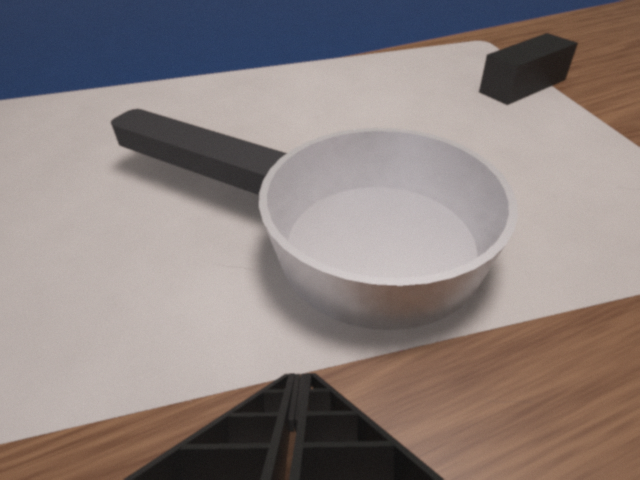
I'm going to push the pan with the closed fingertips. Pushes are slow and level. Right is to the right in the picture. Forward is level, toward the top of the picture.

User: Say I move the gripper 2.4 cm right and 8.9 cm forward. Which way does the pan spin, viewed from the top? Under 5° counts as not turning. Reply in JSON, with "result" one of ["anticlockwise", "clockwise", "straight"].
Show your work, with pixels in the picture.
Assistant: The push goes from (300, 378) to (356, 210).
In the picture, it goes mostly up.
The center of mass is at (360, 221). Projected to the push's height, it's at (360, 208).
The push's line passes through the center of mass.
Pushing up, through the center of mass, slides it with almost no turn.
Answer: {"result": "straight"}

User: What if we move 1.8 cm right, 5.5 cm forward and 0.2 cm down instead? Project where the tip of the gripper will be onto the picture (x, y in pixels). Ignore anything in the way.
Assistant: (347, 265)

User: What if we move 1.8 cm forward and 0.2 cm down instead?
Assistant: (302, 338)

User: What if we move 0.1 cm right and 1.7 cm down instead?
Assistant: (306, 403)
